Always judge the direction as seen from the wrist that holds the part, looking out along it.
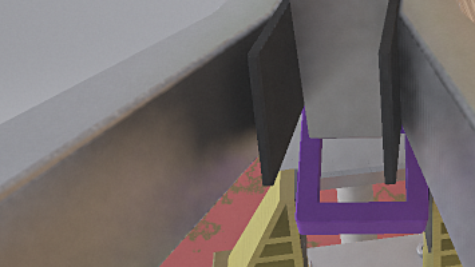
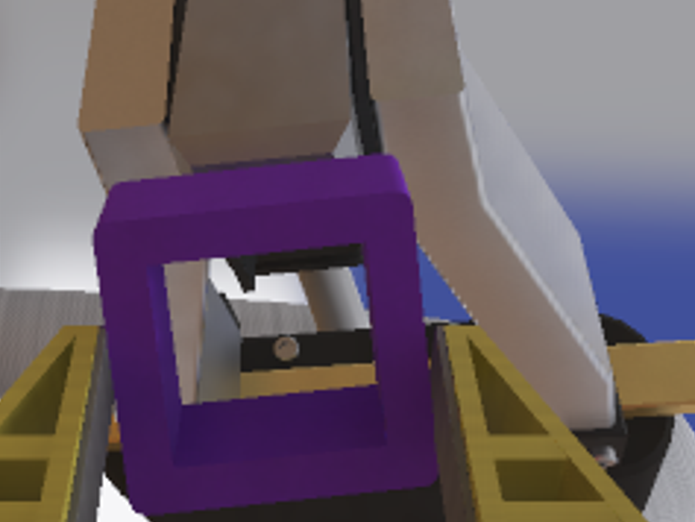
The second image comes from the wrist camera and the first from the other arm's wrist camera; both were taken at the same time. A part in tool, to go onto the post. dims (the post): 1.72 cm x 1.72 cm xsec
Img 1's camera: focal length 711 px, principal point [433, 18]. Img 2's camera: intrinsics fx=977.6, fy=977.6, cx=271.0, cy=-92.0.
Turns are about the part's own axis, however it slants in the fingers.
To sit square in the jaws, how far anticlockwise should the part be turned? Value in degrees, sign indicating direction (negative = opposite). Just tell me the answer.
-6.3
